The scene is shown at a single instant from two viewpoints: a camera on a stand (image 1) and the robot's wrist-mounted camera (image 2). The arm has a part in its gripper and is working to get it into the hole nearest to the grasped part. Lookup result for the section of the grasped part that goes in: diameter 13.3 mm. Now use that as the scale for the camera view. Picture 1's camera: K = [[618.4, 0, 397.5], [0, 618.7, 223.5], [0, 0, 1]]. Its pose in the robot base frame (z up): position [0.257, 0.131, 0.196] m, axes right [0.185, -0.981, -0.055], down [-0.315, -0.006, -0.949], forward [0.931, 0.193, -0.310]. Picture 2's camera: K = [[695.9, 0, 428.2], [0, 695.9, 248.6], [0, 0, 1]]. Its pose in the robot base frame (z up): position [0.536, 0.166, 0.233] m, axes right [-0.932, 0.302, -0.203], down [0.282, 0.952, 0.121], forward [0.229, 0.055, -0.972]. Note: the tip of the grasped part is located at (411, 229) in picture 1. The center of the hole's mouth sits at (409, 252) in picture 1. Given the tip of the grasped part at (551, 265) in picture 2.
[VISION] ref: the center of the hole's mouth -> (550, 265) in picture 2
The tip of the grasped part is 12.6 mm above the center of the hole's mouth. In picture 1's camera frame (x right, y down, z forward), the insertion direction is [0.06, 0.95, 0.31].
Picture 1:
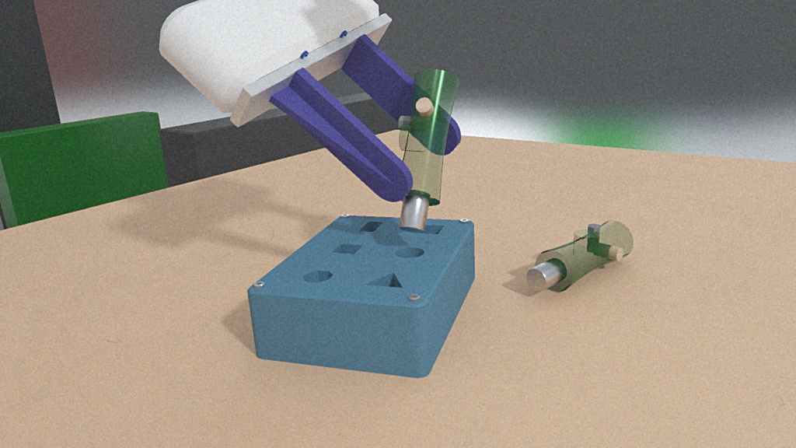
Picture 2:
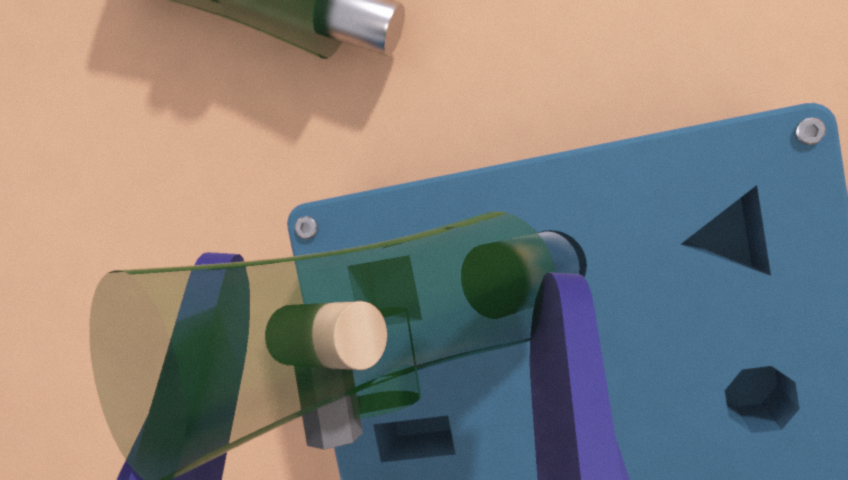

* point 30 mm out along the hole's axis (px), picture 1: (406, 195)
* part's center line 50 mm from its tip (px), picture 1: (427, 136)
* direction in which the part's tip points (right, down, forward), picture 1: [-0.17, 0.97, -0.20]
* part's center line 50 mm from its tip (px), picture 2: (352, 318)
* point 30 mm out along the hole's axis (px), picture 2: (544, 291)
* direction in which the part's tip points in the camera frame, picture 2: [0.69, -0.14, 0.71]
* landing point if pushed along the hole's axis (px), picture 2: (552, 256)
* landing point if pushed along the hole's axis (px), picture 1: (412, 253)
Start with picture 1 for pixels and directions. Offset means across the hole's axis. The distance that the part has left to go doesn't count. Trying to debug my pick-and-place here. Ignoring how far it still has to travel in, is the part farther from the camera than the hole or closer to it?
Closer
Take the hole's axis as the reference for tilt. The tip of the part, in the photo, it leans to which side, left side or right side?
left
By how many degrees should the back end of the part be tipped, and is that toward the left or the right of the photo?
12°, toward the left.
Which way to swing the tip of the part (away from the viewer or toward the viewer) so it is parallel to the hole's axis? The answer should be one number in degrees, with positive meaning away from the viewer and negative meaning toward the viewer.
30
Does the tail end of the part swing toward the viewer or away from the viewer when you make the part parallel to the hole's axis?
toward
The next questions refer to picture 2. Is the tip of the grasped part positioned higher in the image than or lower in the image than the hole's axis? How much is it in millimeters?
higher, 2.0 mm
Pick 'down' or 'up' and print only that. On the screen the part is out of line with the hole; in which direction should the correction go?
down
